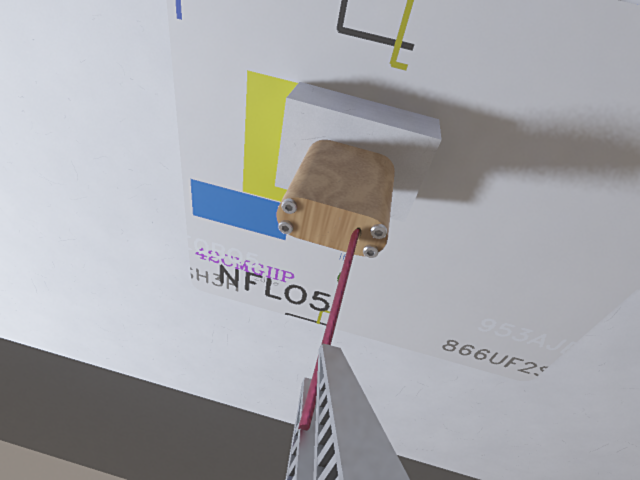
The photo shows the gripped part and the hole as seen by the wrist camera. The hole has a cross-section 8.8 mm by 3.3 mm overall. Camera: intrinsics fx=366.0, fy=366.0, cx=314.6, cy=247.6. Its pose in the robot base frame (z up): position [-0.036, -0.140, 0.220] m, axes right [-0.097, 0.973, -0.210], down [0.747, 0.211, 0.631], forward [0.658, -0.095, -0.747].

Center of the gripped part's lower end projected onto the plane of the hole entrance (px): (355, 232)
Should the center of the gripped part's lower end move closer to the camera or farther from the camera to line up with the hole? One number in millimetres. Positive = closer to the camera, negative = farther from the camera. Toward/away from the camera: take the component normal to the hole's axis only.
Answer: -1.2
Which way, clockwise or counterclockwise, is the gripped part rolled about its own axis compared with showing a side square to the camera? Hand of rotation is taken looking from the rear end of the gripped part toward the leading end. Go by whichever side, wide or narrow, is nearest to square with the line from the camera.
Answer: Clockwise
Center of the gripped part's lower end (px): (355, 235)
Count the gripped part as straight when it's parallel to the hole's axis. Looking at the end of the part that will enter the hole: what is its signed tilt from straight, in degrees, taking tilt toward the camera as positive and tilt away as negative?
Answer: 8°
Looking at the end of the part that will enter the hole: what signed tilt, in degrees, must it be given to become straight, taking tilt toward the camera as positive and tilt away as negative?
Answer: -8°
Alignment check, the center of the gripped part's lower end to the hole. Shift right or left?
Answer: Right
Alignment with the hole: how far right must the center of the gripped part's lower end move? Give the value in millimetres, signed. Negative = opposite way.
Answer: 0.8
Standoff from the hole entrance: 1.8 mm
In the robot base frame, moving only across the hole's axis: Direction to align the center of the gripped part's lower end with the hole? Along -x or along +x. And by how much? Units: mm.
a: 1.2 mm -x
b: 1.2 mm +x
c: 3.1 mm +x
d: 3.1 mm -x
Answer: b
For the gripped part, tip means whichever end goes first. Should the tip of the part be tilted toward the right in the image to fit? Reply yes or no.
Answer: no
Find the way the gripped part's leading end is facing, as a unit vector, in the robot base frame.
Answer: [-0.14, 0.04, -0.99]
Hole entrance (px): (356, 235)
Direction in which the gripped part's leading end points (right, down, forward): [0.26, -0.72, 0.64]
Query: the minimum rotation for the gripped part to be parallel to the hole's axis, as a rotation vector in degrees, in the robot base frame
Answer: [-2, -8, 0]
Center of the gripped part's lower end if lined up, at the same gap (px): (356, 237)
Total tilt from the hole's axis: 8 deg
